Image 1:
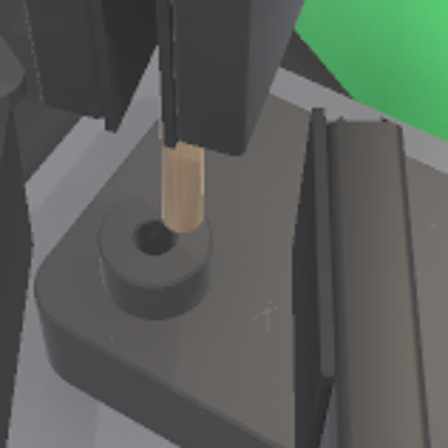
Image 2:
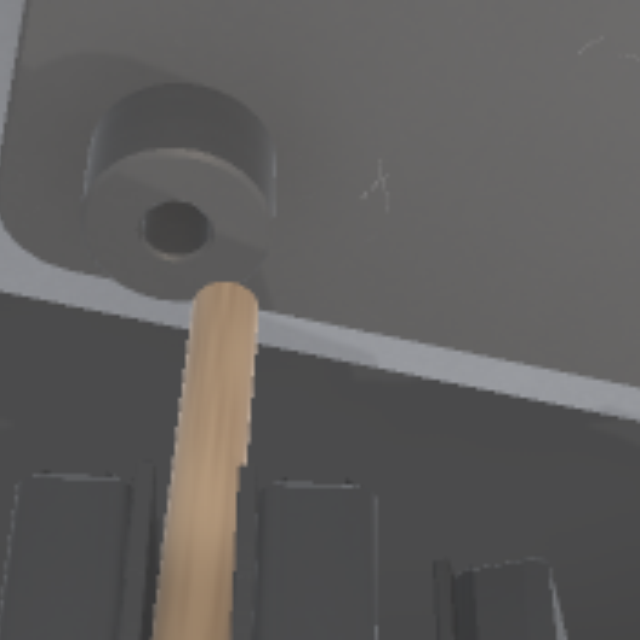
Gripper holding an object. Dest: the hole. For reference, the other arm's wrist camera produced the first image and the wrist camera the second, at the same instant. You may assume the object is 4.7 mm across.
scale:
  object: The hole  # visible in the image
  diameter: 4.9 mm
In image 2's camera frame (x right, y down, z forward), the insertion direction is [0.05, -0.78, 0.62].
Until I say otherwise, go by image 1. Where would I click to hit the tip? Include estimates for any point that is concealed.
(182, 219)
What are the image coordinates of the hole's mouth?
(155, 236)
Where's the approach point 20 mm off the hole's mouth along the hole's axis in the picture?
(149, 133)
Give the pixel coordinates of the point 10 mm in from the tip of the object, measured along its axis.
(182, 160)
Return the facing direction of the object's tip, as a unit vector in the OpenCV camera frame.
[0.01, 0.64, 0.77]
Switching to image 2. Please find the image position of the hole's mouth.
(175, 231)
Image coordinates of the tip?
(225, 305)
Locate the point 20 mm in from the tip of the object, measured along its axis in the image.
(206, 493)
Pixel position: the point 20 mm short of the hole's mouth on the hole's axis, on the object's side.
(157, 428)
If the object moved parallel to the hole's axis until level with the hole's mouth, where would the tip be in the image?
(230, 243)
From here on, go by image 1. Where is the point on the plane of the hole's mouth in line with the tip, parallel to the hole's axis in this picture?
(183, 251)
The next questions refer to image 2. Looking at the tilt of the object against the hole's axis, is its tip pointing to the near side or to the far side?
far side
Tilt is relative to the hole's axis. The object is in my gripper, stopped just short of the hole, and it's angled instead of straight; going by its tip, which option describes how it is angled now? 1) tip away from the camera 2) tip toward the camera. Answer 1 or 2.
1
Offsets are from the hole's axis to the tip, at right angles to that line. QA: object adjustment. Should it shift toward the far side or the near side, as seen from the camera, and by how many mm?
Near side, 0.7 mm
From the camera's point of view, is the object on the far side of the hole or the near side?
The far side
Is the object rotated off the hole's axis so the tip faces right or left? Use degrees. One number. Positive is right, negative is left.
1
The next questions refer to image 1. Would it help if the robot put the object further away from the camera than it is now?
Yes
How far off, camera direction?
2.3 mm too close to the camera.
